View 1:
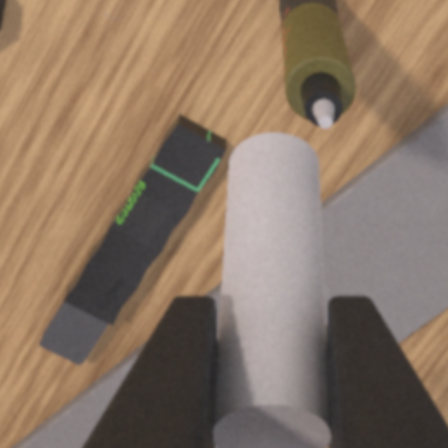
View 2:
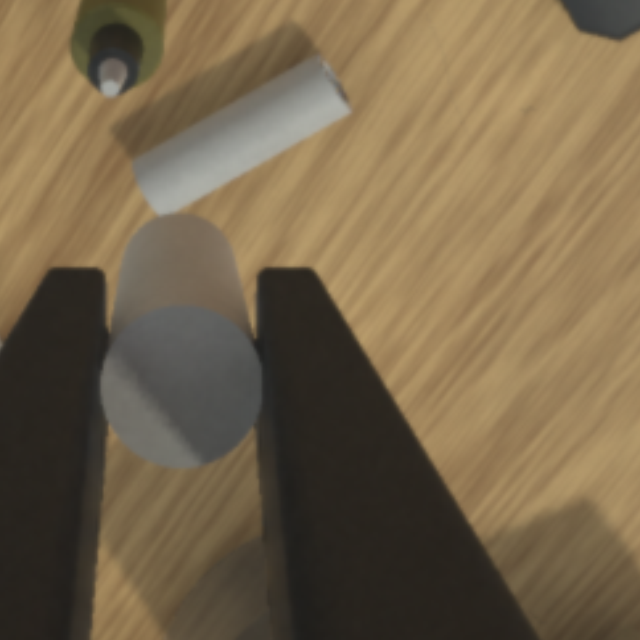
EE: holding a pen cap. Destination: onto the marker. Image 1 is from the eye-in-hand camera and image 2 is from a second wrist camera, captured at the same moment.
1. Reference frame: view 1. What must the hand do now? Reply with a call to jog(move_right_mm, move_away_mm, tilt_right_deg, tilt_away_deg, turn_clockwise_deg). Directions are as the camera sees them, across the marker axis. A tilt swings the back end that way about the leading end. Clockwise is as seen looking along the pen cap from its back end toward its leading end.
jog(9.4, 9.5, 3, -18, 0)
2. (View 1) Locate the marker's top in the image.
(325, 122)
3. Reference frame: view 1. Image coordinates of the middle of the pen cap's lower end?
(274, 164)
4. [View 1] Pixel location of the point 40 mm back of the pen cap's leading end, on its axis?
(272, 397)
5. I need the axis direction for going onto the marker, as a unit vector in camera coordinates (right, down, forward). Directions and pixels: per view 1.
[-0.01, -0.37, 0.93]
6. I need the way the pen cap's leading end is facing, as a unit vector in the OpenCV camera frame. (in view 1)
[0.01, -0.64, 0.77]
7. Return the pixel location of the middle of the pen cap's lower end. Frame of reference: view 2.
(178, 269)
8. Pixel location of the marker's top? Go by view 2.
(110, 88)
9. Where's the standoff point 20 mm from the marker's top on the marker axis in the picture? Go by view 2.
(100, 149)
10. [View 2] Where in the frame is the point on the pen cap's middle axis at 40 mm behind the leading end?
(181, 368)
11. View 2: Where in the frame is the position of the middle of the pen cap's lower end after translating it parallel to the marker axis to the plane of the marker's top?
(181, 143)
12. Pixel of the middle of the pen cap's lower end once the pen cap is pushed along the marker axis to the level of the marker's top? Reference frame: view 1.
(271, 81)
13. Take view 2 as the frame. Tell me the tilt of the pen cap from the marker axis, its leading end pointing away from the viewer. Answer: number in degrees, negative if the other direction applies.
+18
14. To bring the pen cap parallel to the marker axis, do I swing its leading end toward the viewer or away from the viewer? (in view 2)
toward
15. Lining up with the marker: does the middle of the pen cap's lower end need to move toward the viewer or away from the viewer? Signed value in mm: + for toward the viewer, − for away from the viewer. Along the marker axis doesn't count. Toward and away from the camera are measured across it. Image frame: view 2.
+7.6
